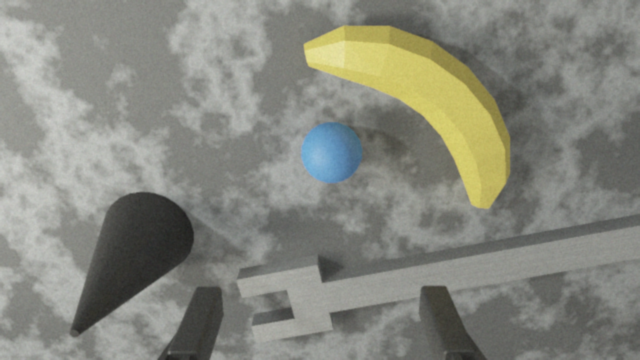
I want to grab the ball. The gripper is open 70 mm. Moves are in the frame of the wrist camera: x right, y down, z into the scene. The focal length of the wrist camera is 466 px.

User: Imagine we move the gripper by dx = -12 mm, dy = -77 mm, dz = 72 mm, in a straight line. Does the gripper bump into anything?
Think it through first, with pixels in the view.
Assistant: Path of the gripper's tip: (321, 301) to (296, 113)
Height above the table: 121 mm to 27 mm
Nothing is in the way.
Answer: No

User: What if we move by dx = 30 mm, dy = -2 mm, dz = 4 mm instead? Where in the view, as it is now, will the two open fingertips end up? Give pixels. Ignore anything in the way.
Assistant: (308, 292) and (500, 291)

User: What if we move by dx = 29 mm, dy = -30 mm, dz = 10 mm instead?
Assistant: (306, 215) and (491, 215)

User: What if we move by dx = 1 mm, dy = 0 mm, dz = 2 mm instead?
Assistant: (227, 300) and (422, 299)

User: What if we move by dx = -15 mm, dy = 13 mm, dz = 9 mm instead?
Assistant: (186, 329) and (373, 329)

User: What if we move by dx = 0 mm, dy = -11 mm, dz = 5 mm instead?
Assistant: (225, 266) and (416, 265)

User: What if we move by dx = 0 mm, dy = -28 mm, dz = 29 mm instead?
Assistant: (237, 216) and (404, 215)

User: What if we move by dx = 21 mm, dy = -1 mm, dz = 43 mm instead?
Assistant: (290, 273) and (446, 272)

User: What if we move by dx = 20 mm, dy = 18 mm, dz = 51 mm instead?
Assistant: (289, 311) and (439, 310)
